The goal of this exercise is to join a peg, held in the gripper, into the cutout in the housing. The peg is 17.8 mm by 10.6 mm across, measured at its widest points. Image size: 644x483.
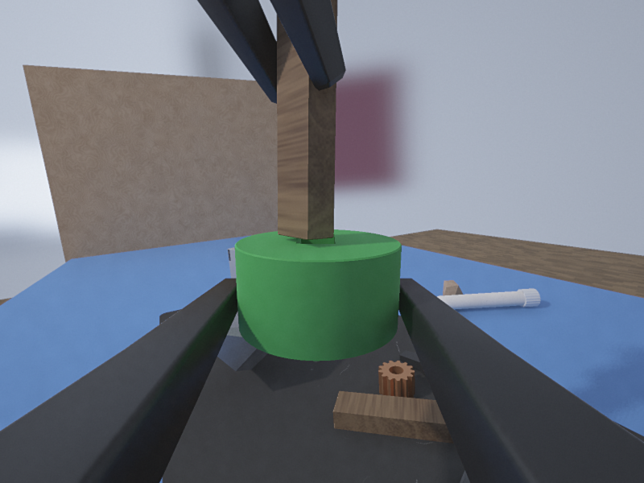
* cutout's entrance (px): [316, 238]
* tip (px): [304, 236]
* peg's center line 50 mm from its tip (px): [305, 80]
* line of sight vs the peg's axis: 83°
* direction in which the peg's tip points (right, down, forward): [-0.01, 0.99, 0.13]
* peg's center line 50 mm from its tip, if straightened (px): [303, 77]
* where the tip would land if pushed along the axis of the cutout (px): [304, 241]
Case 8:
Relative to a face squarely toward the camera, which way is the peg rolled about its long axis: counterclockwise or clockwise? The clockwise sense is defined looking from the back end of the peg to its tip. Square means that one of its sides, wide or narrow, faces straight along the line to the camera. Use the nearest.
counterclockwise
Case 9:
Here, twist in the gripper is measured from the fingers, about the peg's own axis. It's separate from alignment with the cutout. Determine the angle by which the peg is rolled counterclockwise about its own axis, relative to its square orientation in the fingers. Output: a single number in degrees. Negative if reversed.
0
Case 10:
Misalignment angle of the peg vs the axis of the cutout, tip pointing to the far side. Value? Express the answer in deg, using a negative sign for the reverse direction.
-3
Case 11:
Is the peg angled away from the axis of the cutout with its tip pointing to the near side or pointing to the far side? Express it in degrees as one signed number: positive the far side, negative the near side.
-3
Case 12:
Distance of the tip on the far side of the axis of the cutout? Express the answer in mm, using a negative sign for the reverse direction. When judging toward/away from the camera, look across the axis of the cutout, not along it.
-6.8
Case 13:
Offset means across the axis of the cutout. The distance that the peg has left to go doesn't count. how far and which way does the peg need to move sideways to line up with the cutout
4.1 mm right
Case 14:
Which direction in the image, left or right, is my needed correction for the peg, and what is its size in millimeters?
Right, 4.1 mm
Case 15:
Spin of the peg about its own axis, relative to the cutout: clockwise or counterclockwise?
counterclockwise
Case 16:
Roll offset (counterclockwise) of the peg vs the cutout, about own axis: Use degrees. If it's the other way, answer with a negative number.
40
